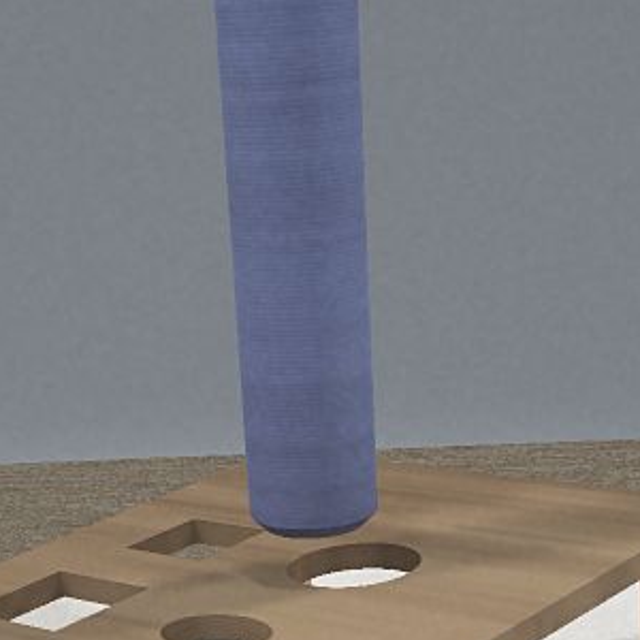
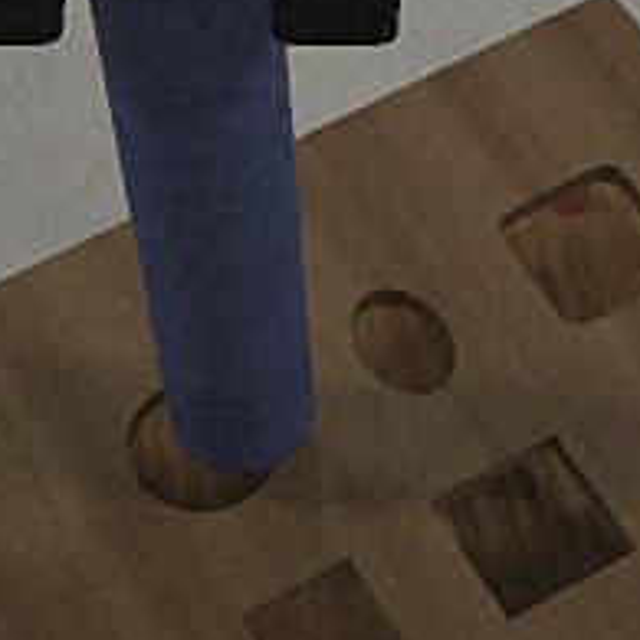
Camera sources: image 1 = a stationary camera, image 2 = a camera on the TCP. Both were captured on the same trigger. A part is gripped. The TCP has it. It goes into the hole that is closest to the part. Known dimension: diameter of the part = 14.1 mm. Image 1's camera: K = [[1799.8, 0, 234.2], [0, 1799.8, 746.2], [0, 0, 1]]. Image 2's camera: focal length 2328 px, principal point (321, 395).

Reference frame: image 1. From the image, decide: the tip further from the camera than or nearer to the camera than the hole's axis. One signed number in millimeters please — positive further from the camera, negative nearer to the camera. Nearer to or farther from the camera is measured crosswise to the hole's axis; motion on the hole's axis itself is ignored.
-1
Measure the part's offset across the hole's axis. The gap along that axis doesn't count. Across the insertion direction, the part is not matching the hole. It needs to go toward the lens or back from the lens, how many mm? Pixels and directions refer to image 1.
Back from the lens, 1 mm.
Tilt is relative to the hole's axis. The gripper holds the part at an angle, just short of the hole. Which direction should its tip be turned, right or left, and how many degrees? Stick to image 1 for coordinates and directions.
Right, 2 degrees
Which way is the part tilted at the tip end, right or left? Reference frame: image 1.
Left
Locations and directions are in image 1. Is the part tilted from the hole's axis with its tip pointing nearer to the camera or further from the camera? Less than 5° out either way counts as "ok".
ok
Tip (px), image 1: (314, 523)
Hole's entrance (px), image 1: (353, 564)
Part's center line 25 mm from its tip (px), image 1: (302, 294)
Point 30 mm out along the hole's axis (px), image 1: (329, 294)
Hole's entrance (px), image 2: (202, 443)
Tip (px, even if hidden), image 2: (242, 417)
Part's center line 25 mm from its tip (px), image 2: (224, 278)
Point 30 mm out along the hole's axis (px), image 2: (187, 285)
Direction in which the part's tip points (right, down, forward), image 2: [0.04, 0.50, 0.87]
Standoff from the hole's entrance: 6 mm
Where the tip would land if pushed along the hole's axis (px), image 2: (244, 444)
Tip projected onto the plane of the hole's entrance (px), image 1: (319, 571)
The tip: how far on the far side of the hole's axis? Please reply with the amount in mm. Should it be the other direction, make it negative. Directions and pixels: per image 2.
0
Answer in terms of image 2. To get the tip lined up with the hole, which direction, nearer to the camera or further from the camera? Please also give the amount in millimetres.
0 mm
